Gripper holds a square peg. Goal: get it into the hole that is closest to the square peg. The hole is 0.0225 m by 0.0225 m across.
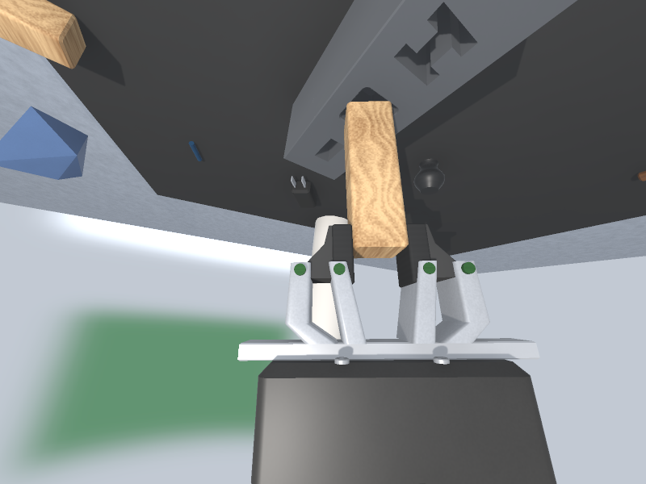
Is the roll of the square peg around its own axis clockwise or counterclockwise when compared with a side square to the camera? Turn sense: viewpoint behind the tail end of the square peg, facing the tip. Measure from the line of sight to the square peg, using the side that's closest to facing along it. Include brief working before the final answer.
Across its tip, its midline runs from (347, 118) to (384, 117)
Square to the camera, that would run from (347, 121) to (384, 114)
So it's rolled about 13° clockwise
Final answer: clockwise

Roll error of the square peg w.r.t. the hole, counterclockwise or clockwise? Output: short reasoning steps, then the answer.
Across its tip, its midline runs from (347, 118) to (384, 117)
Matched to the hole, that would run from (351, 109) to (379, 125)
So it's rolled about 32° counterclockwise
Final answer: counterclockwise

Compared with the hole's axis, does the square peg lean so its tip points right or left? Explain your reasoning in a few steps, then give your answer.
Tip at (365, 118)
50 mm back along its center line: (372, 202)
If it were straight, that would be at (360, 203)
The difference has a component of 12.1 px right
At about 2.16 px/mm, that's 12.1 / 2.16 = 5.6 mm
Its tail end leans asin(5.6 / 50) = 6° that way, so its tip points left
Final answer: left

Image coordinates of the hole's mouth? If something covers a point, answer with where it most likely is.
(367, 113)

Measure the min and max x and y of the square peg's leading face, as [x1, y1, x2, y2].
[345, 101, 389, 132]

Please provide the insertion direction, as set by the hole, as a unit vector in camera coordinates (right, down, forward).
[0.10, -0.96, 0.27]

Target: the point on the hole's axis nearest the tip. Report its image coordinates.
(367, 116)

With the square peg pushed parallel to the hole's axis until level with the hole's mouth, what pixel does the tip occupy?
(365, 115)
